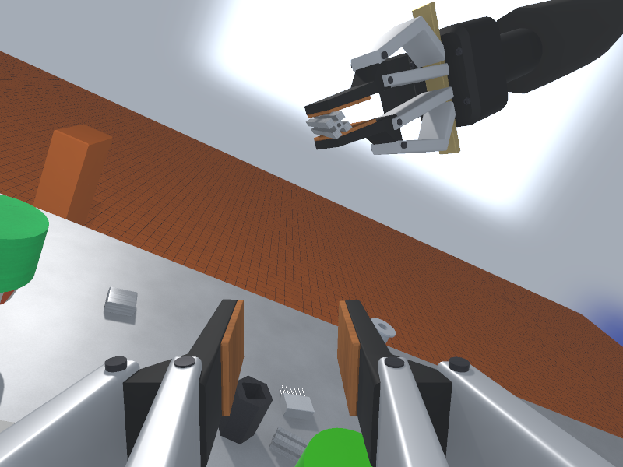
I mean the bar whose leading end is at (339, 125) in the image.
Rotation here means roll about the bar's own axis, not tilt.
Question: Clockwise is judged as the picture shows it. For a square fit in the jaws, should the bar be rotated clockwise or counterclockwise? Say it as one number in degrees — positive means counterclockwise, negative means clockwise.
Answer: -19
